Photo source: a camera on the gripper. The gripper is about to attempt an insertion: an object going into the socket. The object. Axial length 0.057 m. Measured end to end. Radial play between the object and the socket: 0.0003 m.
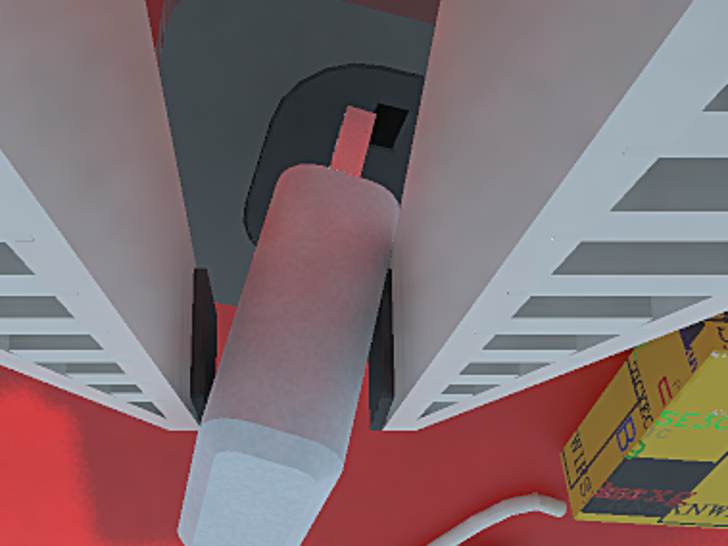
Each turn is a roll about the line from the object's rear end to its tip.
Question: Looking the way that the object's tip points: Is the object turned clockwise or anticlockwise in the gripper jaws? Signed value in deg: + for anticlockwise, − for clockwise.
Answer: -11
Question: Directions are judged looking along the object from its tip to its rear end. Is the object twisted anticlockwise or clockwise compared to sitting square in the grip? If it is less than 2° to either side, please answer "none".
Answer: Anticlockwise
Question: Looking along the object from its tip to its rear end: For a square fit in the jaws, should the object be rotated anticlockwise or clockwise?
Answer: Clockwise
